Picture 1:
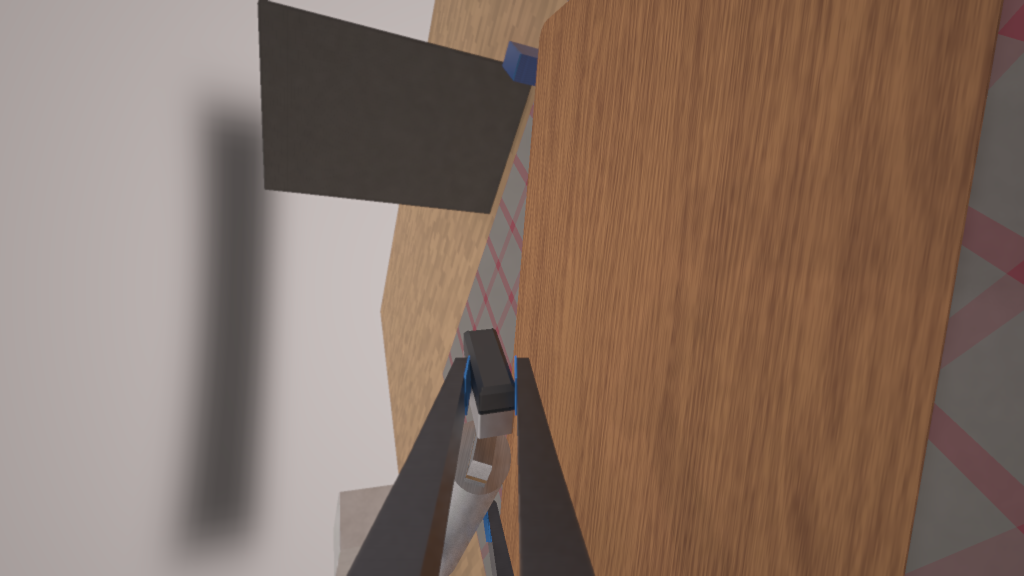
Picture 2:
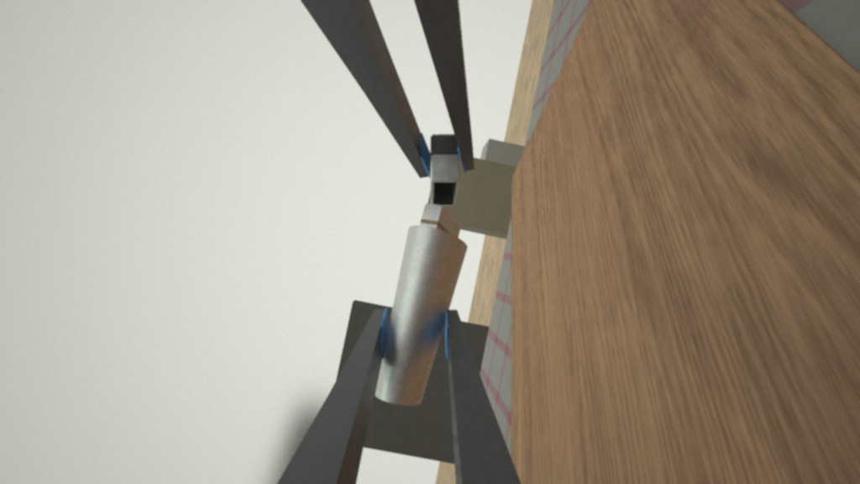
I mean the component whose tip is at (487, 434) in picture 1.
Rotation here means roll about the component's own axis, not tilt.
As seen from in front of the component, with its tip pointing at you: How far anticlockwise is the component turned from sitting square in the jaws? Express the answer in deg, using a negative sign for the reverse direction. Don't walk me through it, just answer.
-20.3
